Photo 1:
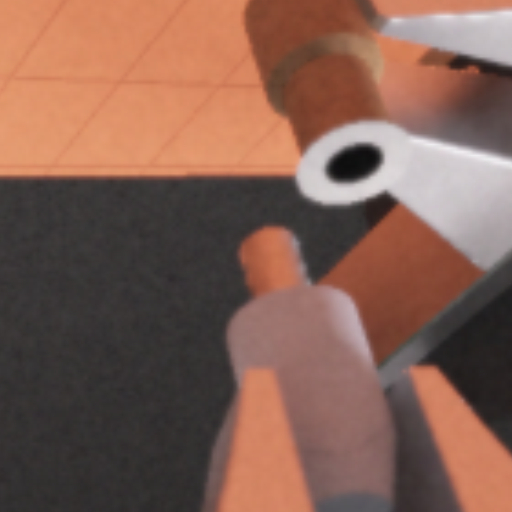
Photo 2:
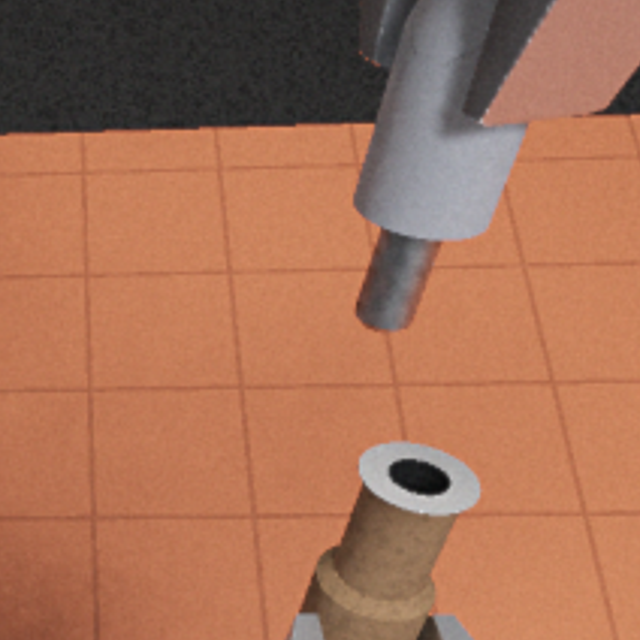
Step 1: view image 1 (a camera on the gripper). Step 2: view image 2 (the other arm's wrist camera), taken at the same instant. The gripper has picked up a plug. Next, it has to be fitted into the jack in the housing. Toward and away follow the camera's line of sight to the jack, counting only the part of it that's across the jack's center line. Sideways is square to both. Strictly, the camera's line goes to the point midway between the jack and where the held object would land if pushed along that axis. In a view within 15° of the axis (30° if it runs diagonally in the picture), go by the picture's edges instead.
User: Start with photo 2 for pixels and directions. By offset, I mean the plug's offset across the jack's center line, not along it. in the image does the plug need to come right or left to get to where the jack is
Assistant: right
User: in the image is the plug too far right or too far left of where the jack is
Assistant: too far left
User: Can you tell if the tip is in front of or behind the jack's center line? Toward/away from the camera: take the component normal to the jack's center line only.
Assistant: behind
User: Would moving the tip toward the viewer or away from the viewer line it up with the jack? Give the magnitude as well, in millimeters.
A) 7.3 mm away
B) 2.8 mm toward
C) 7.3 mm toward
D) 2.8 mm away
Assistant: C
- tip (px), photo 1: [266, 241]
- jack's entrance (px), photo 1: [354, 163]
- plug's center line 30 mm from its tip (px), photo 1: [338, 493]
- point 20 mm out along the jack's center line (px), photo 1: [405, 309]
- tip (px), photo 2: [380, 323]
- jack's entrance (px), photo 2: [418, 477]
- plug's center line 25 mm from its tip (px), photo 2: [480, 36]
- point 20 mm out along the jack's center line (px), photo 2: [501, 282]
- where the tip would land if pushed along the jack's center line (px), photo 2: [348, 415]
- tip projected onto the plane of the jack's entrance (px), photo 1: [245, 169]
